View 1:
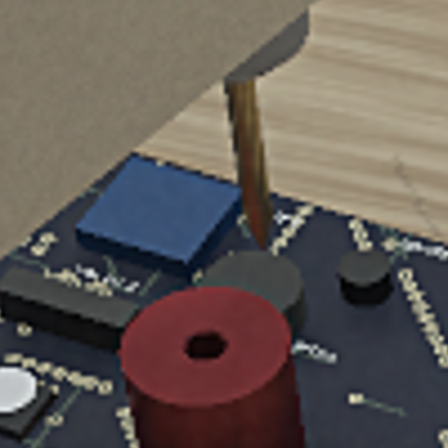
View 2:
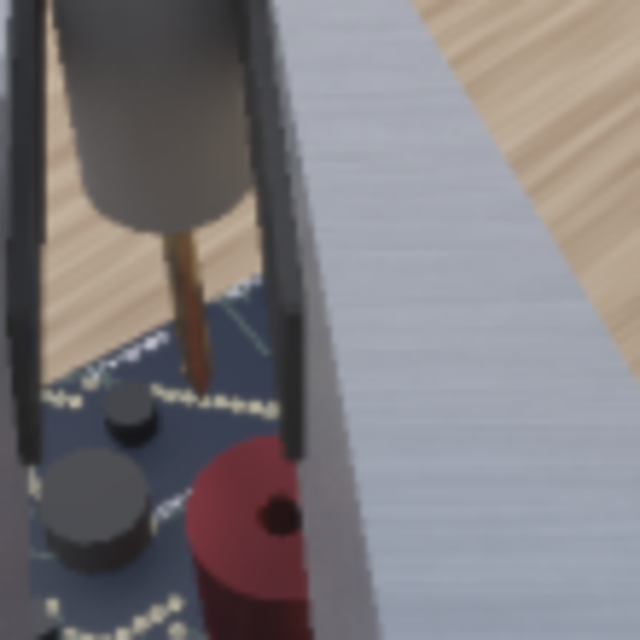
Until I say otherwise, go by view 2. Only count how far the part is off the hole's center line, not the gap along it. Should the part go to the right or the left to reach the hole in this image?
The right

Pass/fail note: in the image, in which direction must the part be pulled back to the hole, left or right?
Right

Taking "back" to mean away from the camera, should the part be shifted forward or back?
forward

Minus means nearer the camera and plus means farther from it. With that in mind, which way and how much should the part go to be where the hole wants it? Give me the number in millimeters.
-7.7 mm
